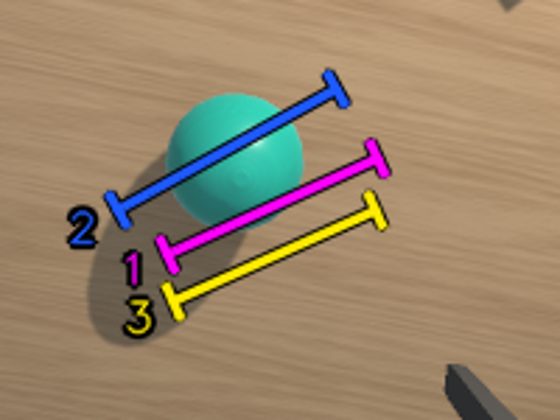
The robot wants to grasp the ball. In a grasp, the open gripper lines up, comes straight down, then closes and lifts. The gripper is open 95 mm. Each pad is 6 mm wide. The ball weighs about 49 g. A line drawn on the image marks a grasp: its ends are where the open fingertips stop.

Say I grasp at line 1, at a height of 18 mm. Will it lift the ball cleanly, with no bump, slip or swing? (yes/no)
no
